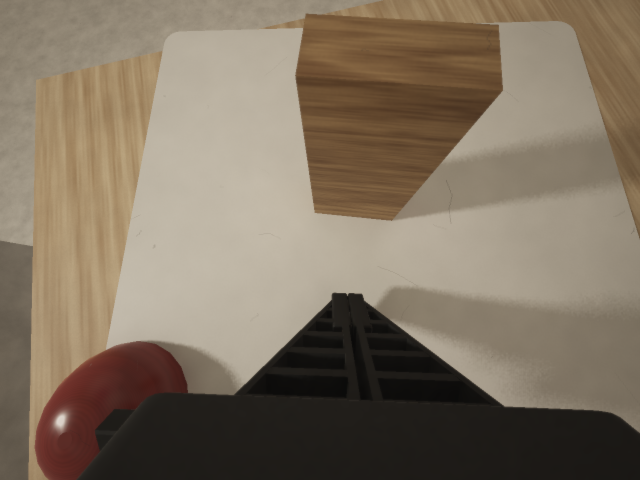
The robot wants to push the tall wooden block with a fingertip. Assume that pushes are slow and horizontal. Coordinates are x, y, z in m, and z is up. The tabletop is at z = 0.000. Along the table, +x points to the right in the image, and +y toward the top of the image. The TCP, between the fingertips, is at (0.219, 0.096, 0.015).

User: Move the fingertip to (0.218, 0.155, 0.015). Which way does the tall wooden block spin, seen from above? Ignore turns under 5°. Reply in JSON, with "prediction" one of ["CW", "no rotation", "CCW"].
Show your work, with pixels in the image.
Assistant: The push goes from (346, 307) to (342, 195).
In the image, it goes mostly up.
The center of mass is at (366, 159). Projected to the push's height, it's at (357, 191).
The push's line passes left of the center of mass.
Pushing up, left of the center of mass, turns it clockwise.
Answer: {"prediction": "CW"}

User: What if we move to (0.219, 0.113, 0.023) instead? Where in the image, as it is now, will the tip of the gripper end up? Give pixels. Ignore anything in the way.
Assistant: (348, 271)
